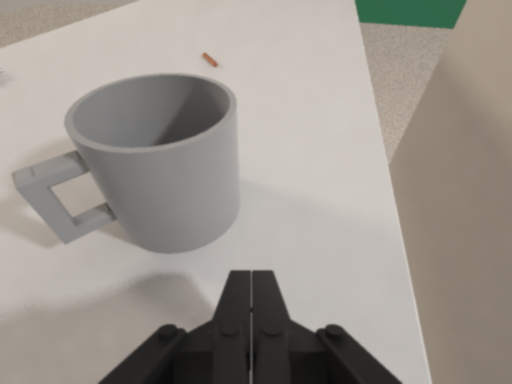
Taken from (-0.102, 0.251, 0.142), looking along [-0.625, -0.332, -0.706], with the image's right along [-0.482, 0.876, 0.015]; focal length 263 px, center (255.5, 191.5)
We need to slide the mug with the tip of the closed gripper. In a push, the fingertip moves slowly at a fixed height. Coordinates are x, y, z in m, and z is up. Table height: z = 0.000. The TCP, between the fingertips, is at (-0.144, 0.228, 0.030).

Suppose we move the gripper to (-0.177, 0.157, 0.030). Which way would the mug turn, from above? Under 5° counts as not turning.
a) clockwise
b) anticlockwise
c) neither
c
